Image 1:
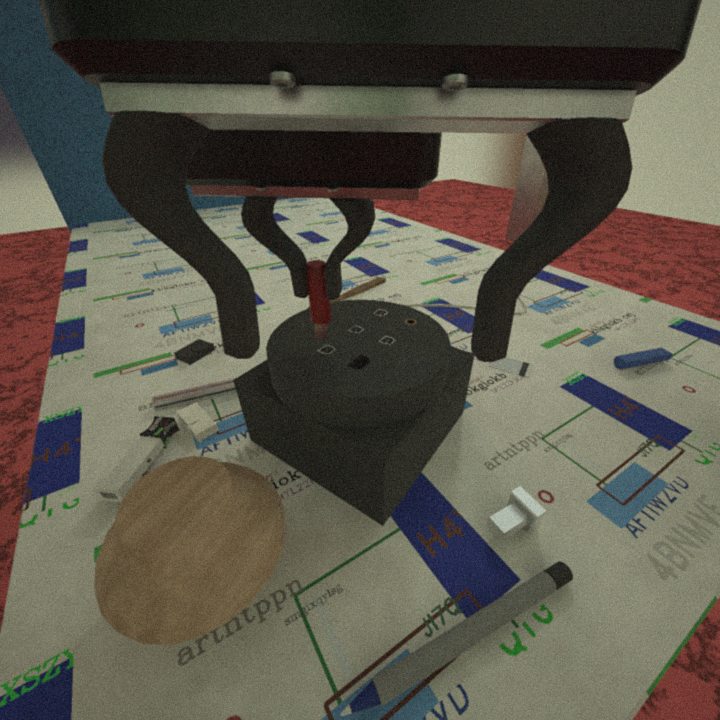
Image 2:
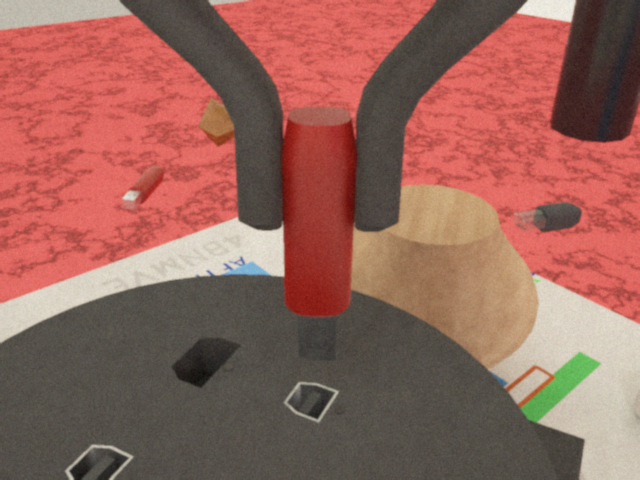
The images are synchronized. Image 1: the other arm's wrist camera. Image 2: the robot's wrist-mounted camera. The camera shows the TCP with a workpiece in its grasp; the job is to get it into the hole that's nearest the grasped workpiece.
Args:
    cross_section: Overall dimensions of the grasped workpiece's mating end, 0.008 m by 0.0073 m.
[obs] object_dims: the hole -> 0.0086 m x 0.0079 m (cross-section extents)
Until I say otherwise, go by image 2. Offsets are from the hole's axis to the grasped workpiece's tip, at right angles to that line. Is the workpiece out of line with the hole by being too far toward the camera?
No
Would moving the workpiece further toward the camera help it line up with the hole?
Yes
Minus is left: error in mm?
1.3 mm
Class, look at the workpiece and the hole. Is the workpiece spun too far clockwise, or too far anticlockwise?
anticlockwise
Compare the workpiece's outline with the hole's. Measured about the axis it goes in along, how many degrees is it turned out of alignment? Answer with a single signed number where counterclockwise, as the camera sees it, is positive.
+26 degrees
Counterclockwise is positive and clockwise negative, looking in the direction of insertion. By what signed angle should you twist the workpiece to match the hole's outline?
-26°
